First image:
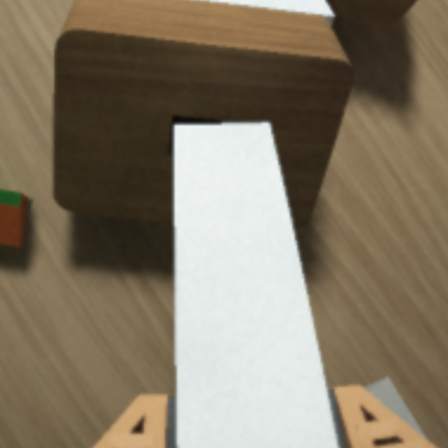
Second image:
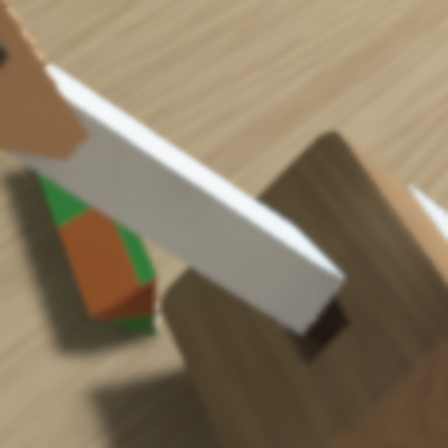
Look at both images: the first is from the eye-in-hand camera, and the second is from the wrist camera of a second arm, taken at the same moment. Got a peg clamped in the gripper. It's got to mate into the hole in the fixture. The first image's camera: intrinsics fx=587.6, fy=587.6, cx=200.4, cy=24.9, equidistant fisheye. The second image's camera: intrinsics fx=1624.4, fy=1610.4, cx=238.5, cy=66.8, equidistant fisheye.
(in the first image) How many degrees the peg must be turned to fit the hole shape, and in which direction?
8° clockwise
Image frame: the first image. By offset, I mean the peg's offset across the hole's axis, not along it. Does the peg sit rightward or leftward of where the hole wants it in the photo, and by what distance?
Rightward, 2 mm
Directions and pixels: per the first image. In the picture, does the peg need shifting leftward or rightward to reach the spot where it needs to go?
It needs shifting leftward.
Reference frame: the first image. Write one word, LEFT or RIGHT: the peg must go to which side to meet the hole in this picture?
LEFT
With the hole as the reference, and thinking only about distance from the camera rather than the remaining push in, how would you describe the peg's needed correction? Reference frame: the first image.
Further from the camera
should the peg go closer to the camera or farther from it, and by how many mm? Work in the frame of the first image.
farther from the camera, 4 mm
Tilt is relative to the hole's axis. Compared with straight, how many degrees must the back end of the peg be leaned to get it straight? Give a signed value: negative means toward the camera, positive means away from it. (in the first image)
-2°
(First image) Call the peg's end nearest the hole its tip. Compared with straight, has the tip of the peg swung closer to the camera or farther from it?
closer
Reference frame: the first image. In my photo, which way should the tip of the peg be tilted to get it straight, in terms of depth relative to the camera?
Away from the camera
